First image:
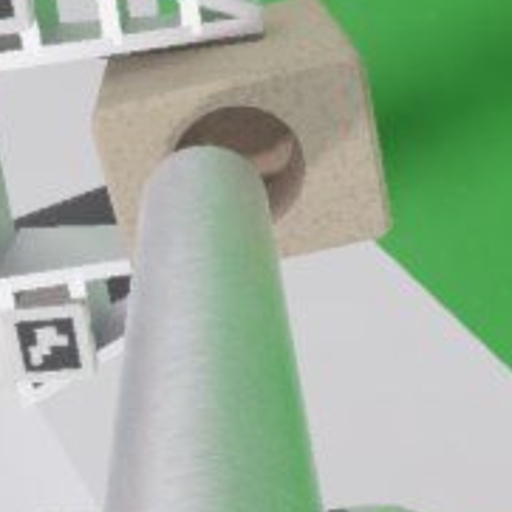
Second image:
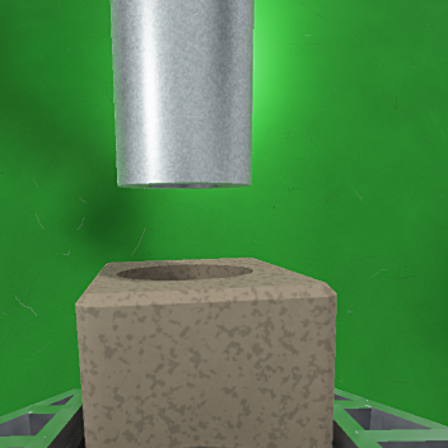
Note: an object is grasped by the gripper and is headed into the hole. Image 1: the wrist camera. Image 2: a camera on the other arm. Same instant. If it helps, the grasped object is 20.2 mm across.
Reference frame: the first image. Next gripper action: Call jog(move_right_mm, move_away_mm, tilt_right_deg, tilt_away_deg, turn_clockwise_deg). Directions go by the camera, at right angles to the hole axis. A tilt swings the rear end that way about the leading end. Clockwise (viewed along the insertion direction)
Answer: jog(6.1, -0.5, 1, -1, 0)
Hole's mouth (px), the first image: (237, 171)
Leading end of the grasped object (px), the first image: (204, 206)
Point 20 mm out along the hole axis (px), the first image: (244, 212)
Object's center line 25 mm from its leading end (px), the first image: (206, 271)
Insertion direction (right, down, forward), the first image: [0.00, -0.44, 0.90]
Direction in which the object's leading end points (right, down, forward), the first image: [0.02, -0.46, 0.89]
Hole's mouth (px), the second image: (184, 271)
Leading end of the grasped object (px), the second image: (184, 186)
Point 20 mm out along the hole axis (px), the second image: (181, 148)
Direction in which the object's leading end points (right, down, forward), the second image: [0.01, 0.98, 0.20]
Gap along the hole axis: 14 mm
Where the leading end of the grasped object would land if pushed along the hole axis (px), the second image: (187, 275)
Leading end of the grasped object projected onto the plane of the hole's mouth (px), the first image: (202, 179)
